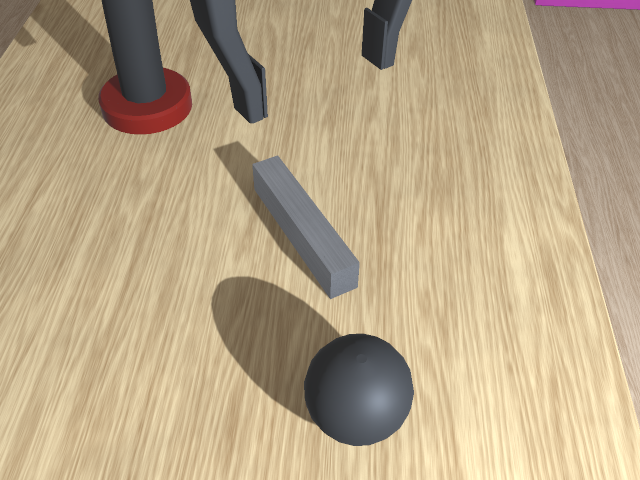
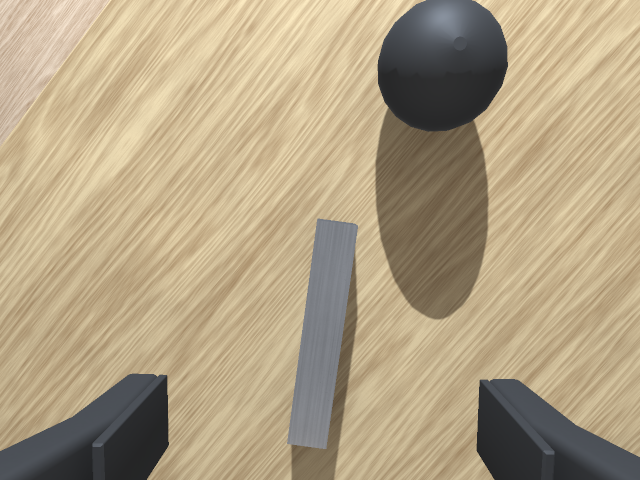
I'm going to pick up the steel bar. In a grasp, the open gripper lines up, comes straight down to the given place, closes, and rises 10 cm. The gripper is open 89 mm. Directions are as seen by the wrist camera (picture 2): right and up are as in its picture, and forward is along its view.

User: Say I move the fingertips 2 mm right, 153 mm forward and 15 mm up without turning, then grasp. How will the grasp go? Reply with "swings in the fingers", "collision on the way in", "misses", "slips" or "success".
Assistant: success

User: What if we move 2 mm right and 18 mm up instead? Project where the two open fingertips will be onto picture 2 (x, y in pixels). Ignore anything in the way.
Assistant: [177, 347] and [485, 351]

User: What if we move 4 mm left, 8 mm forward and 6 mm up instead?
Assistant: [164, 378] and [453, 382]

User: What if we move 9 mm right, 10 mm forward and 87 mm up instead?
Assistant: [208, 119] and [494, 121]
